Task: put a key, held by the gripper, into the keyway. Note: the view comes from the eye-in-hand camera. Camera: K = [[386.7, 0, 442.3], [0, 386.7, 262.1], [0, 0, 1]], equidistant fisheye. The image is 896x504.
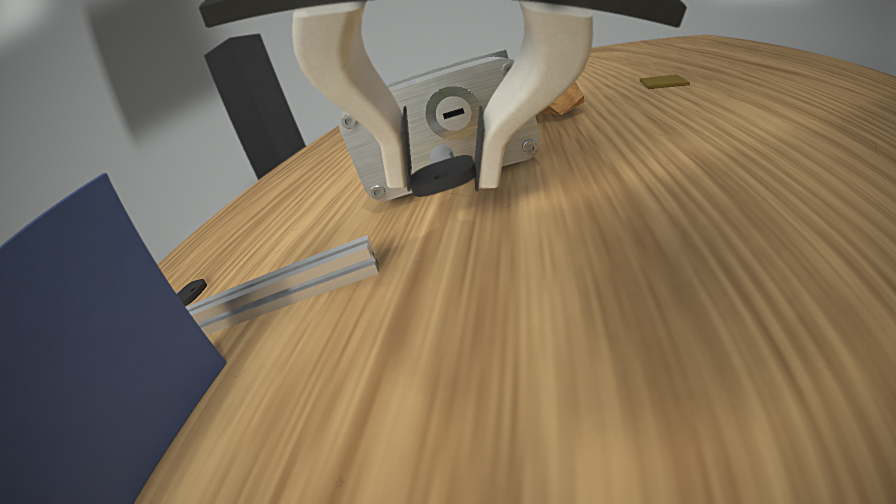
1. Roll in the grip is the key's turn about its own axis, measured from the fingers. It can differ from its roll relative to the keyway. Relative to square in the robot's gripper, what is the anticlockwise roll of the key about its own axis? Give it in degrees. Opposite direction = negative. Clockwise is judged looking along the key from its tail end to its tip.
19
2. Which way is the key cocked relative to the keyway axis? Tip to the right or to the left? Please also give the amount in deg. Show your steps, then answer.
Tip at (442, 147)
30 mm back along its center line: (442, 170)
If it were straight, that would be at (443, 171)
The difference has a component of 0.8 px to the left
At about 3.31 px/mm, that's 0.8 / 3.31 = 0.2 mm
Its tail end leans asin(0.2 / 30) = 0° that way
Answer: 0 deg
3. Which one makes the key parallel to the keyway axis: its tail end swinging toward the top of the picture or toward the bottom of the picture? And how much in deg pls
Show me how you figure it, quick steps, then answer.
Tip at (442, 147)
30 mm back along its center line: (442, 170)
If it were straight, that would be at (443, 171)
The difference has a component of 0.4 px toward the top of the picture
At about 3.12 px/mm, that's 0.4 / 3.12 = 0.1 mm
Its tail end leans asin(0.1 / 30) = 0° that way
Answer: 0 deg
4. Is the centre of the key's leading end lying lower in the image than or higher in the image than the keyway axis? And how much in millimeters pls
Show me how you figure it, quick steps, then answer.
Tip at (442, 147), keyway at (453, 113)
Gap along the axis ≈ 13.7 mm
Pushed straight in, it lands at (442, 139)
Its miss has a component of 25.5 px toward the bottom of the picture
Scale that way ≈ 2.39 px/mm
Offset = 25.5 / 2.39 = 10.7 mm
Answer: 10.7 mm lower
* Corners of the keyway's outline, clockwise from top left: (442, 113), (463, 107), (464, 113), (444, 119)
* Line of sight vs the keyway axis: 9 deg
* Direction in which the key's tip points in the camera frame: [0.00, -0.51, 0.86]
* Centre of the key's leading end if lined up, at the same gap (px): (454, 119)
